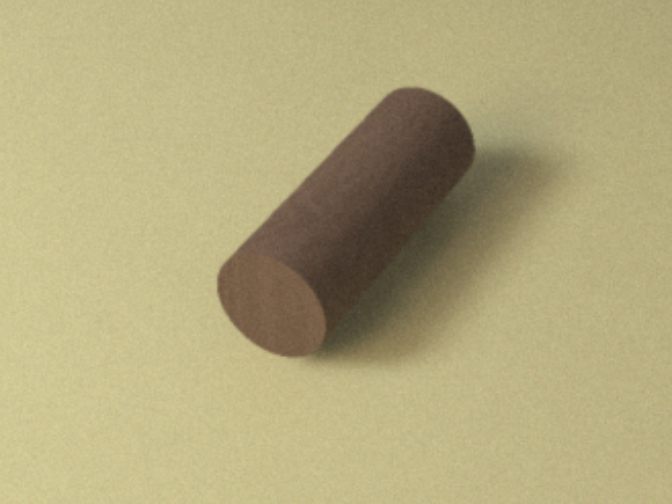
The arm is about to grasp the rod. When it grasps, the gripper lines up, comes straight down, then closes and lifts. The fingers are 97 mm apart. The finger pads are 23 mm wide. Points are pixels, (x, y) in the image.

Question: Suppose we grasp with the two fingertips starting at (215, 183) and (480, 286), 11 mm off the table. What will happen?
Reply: It's held firmly, and lifts cleanly.
